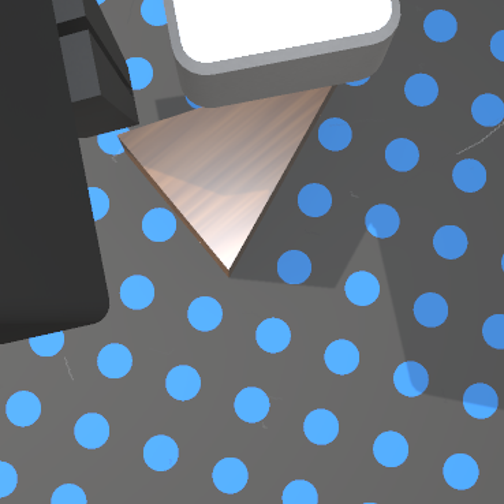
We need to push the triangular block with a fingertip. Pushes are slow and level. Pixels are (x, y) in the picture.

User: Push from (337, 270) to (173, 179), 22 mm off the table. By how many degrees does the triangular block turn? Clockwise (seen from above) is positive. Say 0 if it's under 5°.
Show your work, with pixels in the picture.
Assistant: In the picture, it goes mostly left.
The center of mass is at (231, 163). Projected to the push's height, it's at (231, 157).
The push's line passes below the center of mass.
Pushing left, below the center of mass, turns it clockwise.
Answer: 57
